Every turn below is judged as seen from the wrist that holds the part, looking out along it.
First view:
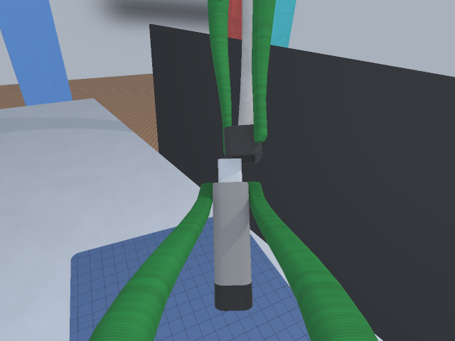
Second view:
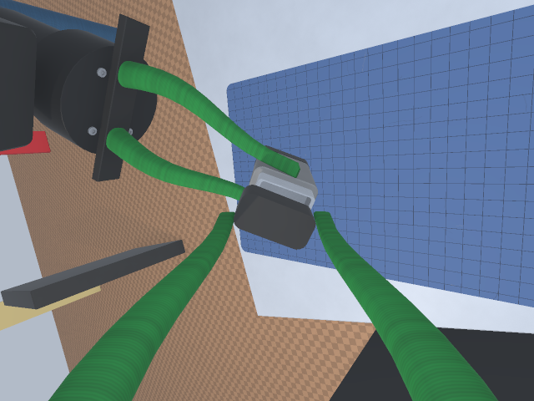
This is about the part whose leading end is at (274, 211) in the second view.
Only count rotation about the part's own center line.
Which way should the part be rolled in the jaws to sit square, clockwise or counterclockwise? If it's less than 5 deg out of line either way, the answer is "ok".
Counterclockwise
